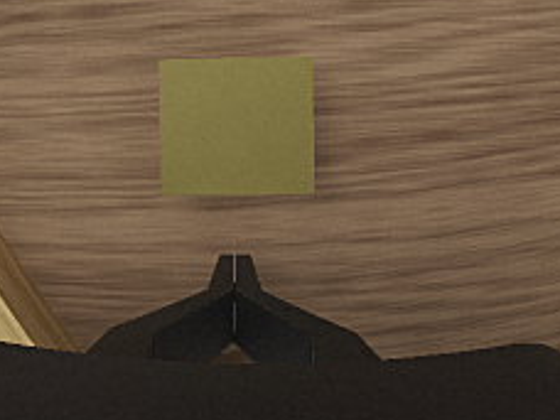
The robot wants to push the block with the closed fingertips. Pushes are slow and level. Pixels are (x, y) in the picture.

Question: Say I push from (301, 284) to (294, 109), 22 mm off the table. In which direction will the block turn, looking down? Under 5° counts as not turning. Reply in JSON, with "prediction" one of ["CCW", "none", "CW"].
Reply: {"prediction": "CCW"}

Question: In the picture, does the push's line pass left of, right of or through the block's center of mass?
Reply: Right of it

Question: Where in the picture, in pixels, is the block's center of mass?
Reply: (237, 123)

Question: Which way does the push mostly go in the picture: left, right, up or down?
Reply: up
